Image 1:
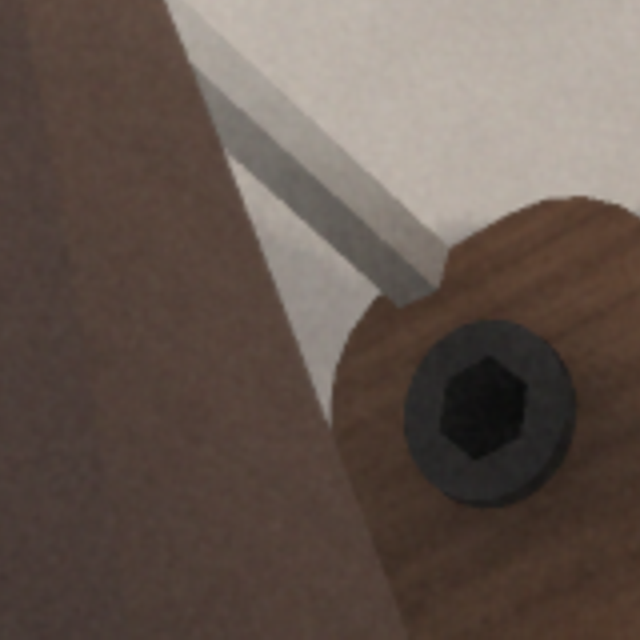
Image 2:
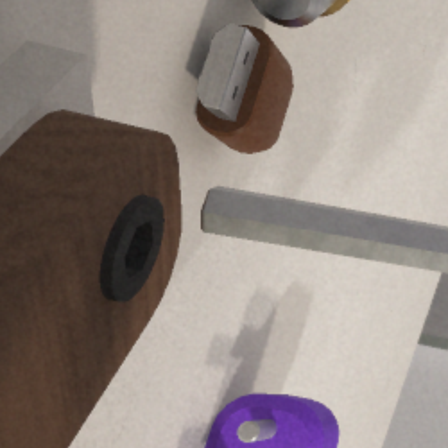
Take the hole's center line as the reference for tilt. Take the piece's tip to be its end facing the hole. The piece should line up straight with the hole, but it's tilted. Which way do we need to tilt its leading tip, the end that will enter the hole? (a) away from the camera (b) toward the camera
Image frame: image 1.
a
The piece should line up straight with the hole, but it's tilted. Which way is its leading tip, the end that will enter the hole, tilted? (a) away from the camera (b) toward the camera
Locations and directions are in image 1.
b
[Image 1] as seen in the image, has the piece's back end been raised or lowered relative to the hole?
it's been raised.
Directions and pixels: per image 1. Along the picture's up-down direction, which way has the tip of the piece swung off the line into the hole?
Downward
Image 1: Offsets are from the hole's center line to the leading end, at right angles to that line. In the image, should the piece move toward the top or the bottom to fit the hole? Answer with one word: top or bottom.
bottom
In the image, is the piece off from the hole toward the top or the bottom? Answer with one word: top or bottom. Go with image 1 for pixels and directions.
top
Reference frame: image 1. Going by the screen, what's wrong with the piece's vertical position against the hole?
It's high
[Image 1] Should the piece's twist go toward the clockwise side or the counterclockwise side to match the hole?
counterclockwise
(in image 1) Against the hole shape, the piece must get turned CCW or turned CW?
CCW
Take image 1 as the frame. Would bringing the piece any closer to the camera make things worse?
No
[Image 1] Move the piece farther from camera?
No
